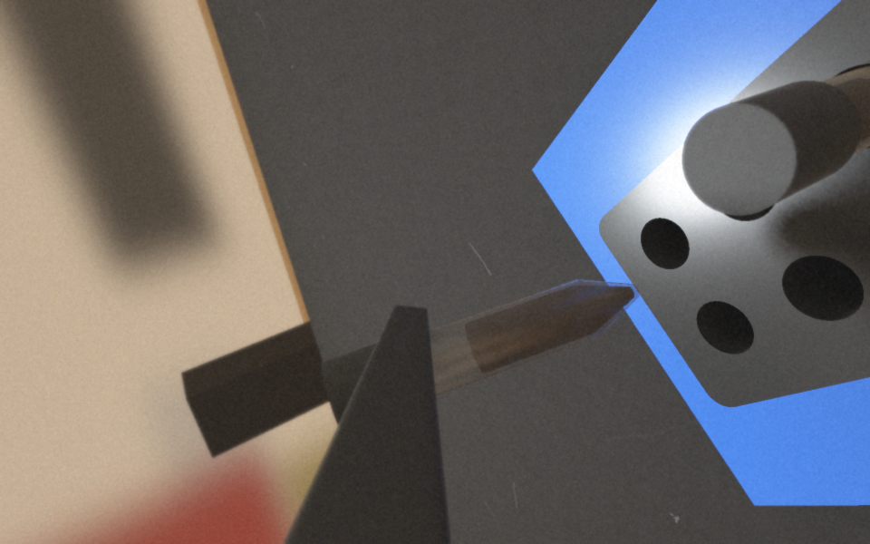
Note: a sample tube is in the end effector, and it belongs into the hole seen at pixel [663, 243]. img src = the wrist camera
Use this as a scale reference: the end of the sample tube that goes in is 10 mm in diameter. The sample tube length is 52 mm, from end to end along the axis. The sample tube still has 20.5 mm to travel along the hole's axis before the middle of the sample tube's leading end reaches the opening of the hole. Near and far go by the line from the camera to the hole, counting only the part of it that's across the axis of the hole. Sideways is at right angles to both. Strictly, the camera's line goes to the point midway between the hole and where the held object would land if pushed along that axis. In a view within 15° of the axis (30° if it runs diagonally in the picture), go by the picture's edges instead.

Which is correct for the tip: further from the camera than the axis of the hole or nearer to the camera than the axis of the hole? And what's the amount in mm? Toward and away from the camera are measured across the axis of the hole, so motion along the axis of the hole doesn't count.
7.5 mm nearer
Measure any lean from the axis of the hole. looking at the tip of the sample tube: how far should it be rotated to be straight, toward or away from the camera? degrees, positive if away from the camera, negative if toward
+16.6°
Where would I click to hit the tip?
(634, 290)
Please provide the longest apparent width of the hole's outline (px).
55
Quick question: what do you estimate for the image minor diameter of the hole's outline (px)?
44
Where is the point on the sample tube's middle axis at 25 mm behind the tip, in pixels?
(498, 339)
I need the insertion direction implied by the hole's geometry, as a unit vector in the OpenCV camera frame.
[0.84, -0.34, 0.42]
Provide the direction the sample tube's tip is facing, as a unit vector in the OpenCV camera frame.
[0.94, -0.31, 0.13]
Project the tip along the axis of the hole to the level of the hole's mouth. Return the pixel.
(707, 251)
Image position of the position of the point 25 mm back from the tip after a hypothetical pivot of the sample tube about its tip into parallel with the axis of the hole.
(521, 351)
